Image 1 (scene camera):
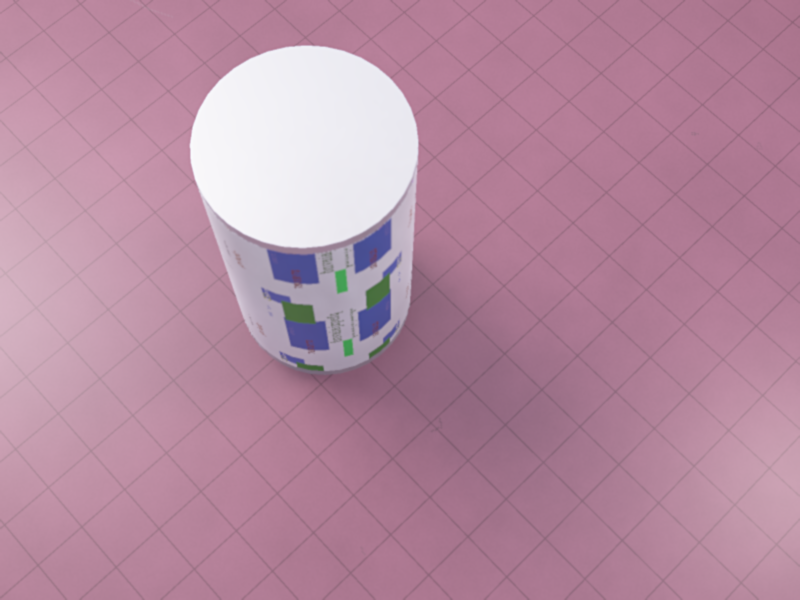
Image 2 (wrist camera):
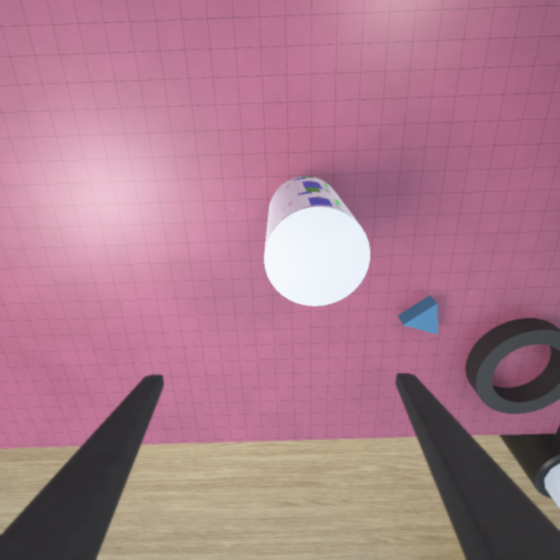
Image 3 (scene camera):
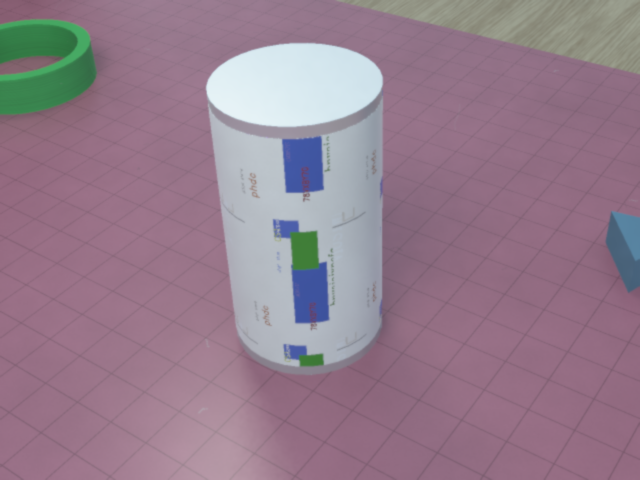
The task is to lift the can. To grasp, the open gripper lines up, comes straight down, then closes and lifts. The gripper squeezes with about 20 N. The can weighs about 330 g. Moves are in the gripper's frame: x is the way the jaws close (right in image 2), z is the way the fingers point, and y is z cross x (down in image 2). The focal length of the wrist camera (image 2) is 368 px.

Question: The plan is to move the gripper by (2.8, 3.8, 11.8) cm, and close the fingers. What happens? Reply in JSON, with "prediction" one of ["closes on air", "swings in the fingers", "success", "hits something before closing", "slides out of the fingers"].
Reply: {"prediction": "closes on air"}

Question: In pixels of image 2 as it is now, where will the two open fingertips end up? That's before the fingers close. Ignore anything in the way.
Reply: (265, 307) and (378, 306)

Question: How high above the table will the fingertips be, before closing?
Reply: 12.5 cm
